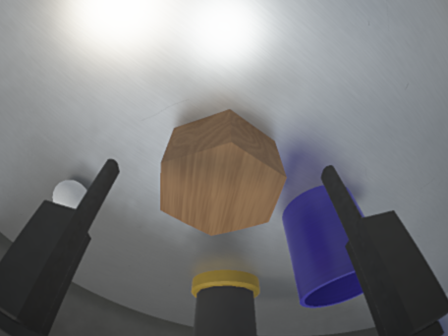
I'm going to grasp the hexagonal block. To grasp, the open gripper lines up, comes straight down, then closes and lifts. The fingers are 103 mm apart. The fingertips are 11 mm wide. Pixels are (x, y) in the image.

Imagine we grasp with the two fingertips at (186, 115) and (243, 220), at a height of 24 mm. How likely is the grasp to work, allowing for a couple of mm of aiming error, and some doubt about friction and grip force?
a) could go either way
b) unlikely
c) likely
c
